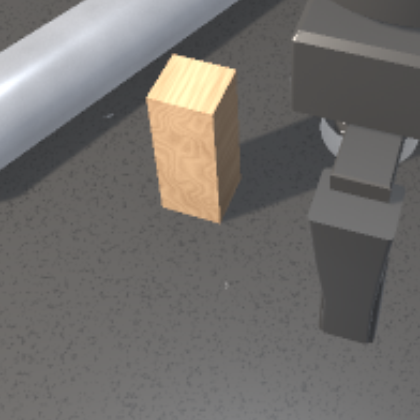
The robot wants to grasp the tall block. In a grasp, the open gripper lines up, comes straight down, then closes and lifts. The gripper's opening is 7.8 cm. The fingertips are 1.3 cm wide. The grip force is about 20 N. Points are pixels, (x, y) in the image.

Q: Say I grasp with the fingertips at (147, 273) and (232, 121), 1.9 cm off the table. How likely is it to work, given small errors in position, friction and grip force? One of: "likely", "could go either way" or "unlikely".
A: likely
